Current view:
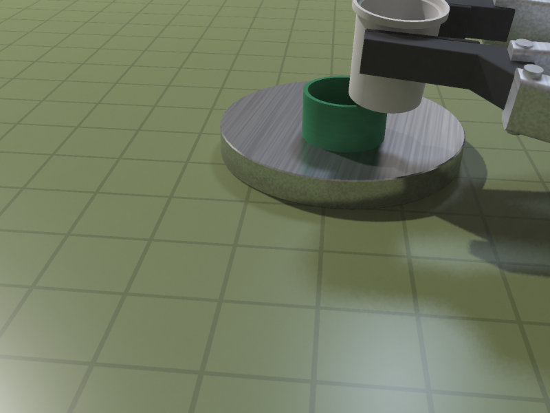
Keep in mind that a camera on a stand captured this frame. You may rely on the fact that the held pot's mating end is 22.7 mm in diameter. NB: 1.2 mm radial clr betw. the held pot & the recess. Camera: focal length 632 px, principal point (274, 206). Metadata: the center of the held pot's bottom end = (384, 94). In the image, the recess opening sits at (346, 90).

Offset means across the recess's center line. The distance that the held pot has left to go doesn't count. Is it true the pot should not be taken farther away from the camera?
No
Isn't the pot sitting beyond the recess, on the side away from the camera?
No
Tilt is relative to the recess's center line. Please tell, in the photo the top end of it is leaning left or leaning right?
right
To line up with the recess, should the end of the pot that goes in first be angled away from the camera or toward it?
toward
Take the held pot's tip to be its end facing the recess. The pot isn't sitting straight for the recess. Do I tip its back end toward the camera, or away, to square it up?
Away
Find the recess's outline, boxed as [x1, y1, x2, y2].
[307, 77, 384, 105]
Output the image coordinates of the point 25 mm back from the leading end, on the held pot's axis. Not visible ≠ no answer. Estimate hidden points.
(398, 17)
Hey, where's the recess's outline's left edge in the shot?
(308, 87)
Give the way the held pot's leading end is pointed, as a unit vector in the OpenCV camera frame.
[-0.05, 0.78, 0.62]
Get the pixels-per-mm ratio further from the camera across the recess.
1.1
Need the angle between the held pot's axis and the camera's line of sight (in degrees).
62°
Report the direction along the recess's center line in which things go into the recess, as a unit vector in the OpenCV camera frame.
[-0.01, 0.85, 0.52]
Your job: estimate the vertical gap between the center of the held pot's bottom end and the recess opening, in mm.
2 mm
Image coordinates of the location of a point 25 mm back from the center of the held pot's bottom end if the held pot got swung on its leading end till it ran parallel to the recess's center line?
(393, 13)
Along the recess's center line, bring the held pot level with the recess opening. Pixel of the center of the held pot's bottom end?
(384, 99)
